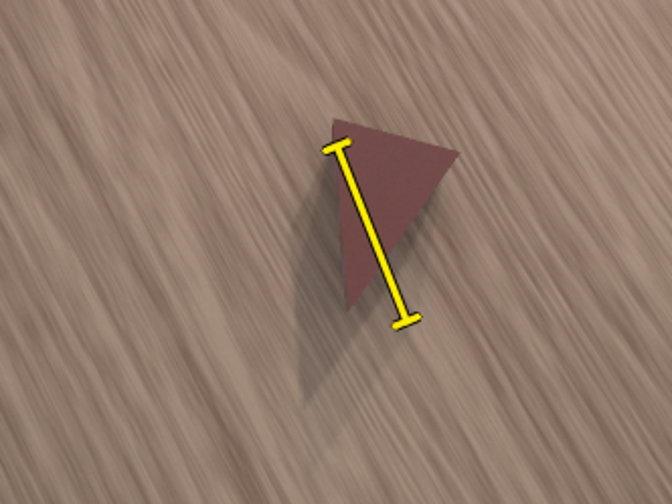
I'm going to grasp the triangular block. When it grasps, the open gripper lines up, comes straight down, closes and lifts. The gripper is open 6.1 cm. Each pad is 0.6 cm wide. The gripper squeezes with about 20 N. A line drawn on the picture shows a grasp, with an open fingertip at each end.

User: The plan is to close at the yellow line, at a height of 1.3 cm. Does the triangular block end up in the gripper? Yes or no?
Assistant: No
